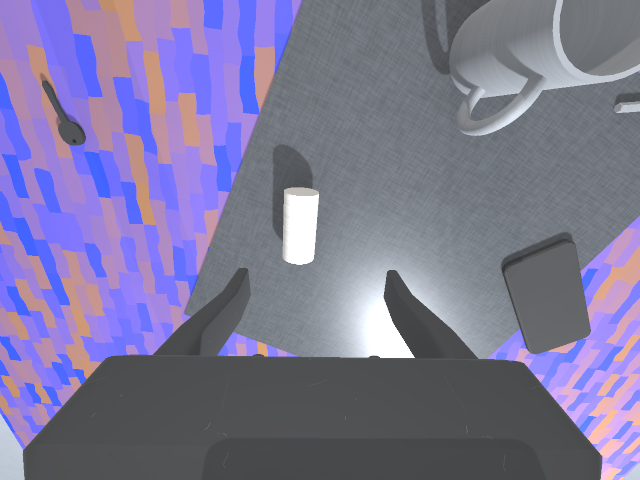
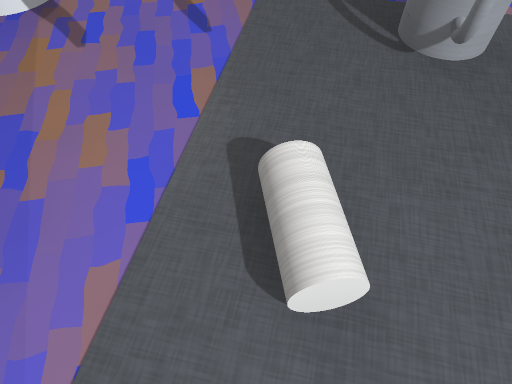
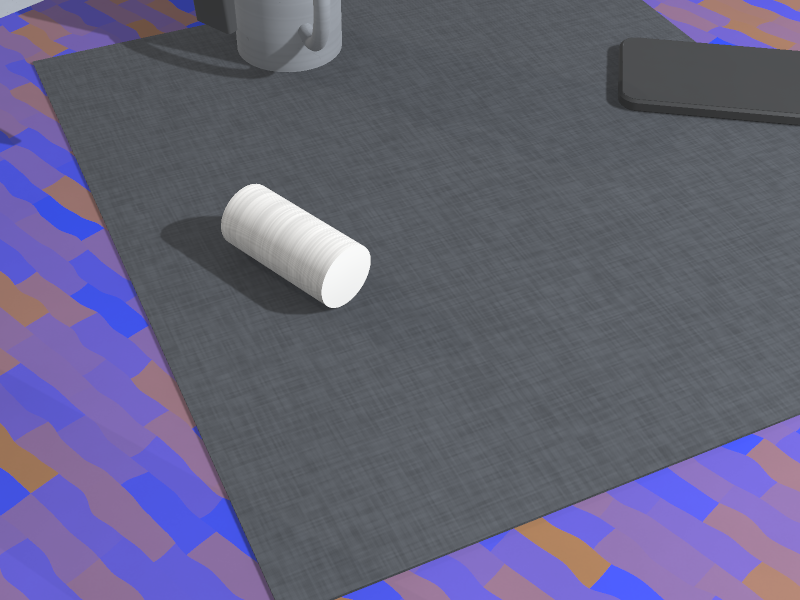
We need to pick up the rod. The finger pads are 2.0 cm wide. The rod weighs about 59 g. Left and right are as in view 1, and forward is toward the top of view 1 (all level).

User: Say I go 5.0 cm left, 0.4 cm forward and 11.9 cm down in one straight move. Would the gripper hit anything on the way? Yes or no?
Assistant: Yes
